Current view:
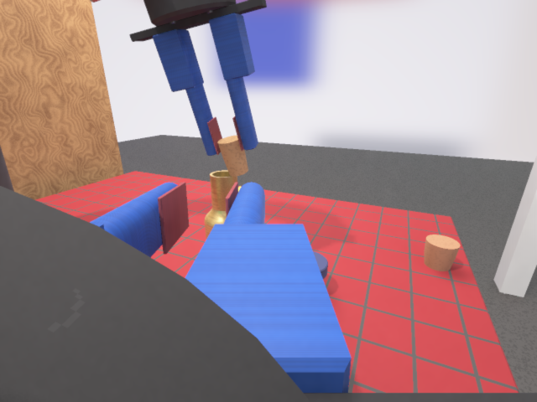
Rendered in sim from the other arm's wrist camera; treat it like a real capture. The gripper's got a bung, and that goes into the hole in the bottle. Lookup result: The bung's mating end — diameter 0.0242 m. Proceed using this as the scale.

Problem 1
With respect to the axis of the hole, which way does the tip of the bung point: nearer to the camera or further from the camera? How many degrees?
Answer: 6 deg further

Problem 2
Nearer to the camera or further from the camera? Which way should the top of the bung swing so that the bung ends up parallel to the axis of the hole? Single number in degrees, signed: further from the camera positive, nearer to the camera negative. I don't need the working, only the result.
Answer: 6

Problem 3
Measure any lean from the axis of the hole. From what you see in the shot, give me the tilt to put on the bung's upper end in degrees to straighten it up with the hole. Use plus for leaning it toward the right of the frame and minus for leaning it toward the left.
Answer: 13°

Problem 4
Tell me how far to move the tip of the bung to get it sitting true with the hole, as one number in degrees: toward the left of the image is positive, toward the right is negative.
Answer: 13°

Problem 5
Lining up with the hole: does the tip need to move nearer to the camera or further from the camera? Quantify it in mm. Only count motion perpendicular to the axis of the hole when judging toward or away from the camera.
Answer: Unclear from this view: somewhere between 10 mm nearer and 7 mm further. I'd look again from closer, or from another side.

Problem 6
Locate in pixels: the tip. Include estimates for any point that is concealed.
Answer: (238, 172)

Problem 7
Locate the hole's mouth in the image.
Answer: (223, 173)

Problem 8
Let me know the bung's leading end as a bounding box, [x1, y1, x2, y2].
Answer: [229, 167, 248, 176]

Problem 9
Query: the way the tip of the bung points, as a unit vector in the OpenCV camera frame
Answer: [0.21, 0.86, 0.47]

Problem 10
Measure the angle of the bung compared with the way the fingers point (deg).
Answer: 0

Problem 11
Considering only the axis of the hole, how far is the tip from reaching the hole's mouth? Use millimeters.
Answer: 3 mm

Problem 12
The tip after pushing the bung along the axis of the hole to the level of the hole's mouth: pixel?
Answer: (238, 174)

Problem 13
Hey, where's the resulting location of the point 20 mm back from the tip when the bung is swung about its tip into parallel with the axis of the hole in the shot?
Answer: (238, 154)
